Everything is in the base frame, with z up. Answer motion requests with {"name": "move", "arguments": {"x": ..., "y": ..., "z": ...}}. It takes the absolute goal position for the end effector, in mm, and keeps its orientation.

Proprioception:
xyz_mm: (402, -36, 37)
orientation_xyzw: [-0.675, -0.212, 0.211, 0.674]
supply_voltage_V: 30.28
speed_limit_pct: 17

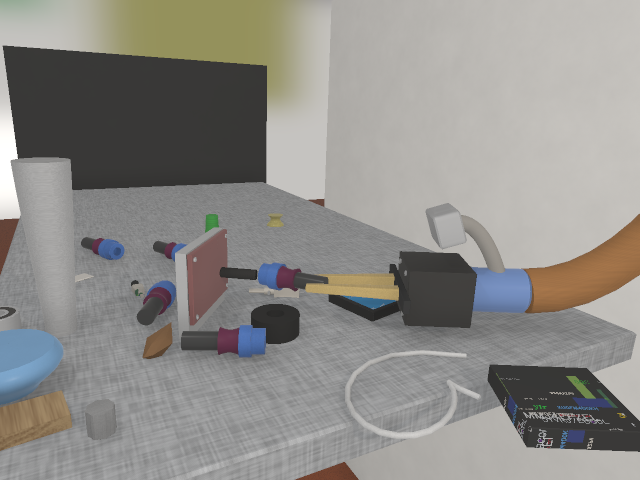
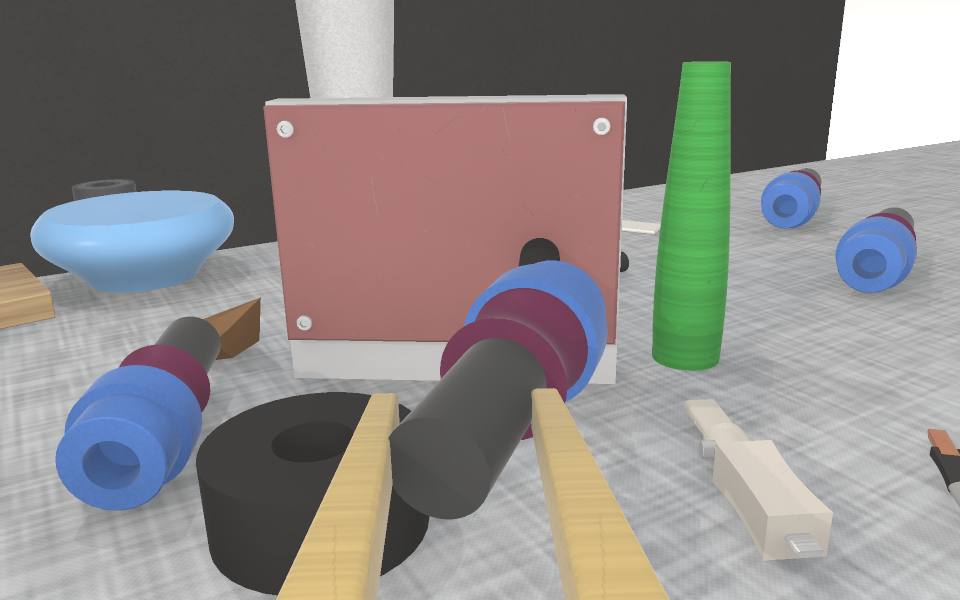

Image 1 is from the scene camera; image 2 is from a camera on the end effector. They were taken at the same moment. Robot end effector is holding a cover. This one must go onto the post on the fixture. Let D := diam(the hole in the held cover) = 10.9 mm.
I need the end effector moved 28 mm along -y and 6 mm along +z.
{"name": "move", "arguments": {"x": 402, "y": -64, "z": 43}}
